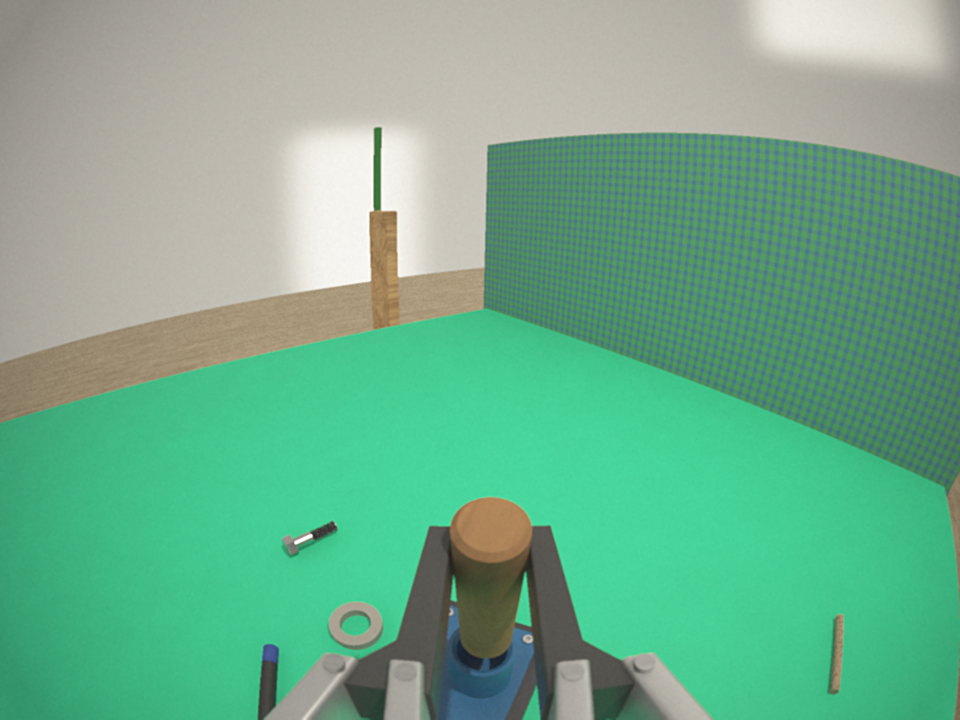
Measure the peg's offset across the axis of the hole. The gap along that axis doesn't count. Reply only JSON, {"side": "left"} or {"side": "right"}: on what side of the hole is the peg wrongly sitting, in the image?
{"side": "right"}
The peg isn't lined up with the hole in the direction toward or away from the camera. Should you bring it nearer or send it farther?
Nearer
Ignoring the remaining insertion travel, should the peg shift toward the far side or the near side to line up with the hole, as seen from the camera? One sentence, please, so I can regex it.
It should shift toward the near side.
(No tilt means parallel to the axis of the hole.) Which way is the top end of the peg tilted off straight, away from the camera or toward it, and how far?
Toward the camera, 9.6 degrees
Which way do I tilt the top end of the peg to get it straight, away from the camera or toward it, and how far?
Away from the camera, 9.6 degrees
